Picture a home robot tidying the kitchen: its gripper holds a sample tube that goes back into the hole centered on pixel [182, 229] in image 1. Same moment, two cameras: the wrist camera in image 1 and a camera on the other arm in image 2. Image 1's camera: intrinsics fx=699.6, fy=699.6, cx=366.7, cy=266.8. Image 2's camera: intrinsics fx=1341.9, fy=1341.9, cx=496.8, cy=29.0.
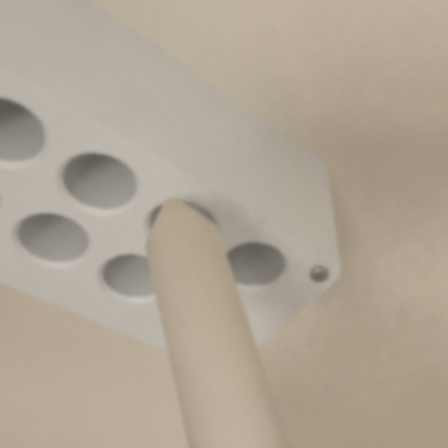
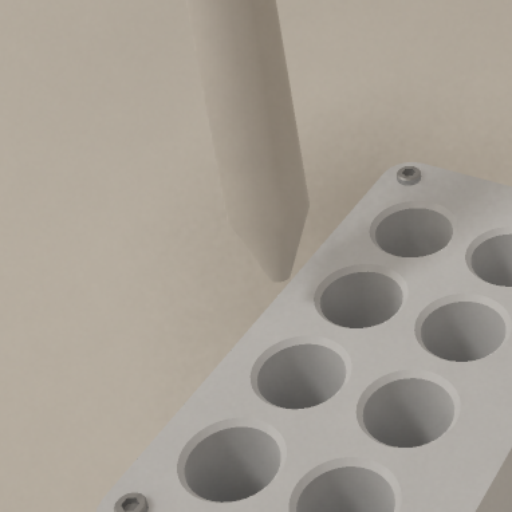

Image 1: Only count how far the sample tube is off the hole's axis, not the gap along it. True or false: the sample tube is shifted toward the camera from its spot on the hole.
True

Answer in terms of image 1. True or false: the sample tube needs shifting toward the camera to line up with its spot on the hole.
False
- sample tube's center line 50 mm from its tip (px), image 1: [225, 394]
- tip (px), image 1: [172, 204]
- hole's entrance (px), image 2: [361, 295]
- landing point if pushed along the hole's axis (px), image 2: [284, 310]

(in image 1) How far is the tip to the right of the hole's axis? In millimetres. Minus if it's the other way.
-2.6

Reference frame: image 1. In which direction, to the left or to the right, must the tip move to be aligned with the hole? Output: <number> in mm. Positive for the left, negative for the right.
-2.6
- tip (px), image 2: [280, 277]
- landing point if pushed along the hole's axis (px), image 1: [175, 181]
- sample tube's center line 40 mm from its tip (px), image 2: [241, 60]
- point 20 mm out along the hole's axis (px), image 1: [176, 294]
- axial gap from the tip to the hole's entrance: 7.6 mm

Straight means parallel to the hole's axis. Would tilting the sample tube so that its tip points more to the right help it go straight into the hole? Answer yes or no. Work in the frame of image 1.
yes

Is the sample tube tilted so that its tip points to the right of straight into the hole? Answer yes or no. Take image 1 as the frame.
no

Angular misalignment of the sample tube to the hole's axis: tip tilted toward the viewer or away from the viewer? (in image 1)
away

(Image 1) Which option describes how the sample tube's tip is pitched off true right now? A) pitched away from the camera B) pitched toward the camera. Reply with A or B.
A
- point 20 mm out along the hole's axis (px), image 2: [352, 206]

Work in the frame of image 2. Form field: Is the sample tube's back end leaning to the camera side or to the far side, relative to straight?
The back end leans 14° to the far side.

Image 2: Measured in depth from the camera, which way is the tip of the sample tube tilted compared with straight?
Toward the camera
